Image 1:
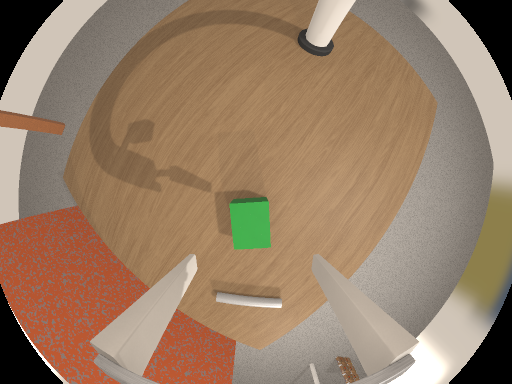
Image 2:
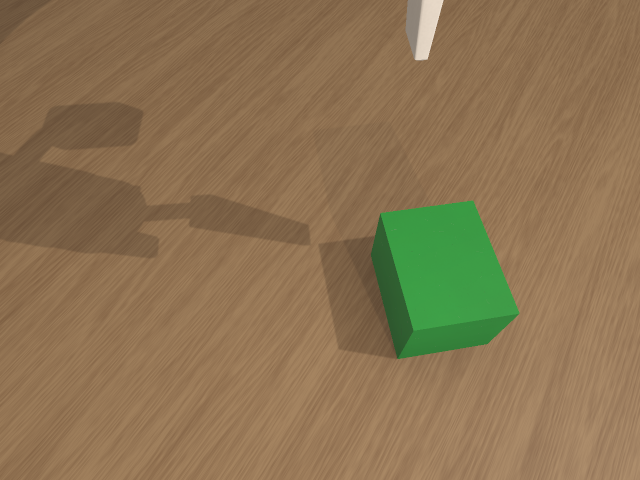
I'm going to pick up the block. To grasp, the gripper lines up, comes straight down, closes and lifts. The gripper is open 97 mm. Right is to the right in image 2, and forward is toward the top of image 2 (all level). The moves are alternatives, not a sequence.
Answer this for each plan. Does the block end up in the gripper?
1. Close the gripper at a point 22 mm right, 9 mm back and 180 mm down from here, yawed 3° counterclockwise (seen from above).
No.
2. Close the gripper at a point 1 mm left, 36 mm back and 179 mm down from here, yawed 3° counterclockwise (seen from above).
Yes.
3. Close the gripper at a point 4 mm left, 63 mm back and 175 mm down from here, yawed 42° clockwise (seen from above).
No.
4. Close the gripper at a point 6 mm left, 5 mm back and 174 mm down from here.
Yes.
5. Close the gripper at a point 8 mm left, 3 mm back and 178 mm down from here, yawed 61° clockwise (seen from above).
No.
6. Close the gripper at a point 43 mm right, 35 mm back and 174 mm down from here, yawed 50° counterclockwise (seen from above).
No.
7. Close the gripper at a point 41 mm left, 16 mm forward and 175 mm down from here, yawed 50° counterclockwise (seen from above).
No.
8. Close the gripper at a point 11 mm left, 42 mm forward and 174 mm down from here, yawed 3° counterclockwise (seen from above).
No.
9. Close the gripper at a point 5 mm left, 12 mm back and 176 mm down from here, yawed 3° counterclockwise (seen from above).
Yes.
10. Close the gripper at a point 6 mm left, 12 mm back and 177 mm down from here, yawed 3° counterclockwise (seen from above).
Yes.
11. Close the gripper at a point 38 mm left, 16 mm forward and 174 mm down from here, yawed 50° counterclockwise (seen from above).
No.
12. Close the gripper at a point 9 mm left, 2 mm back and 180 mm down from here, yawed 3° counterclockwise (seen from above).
Yes.
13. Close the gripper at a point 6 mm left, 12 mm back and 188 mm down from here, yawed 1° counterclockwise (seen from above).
Yes.
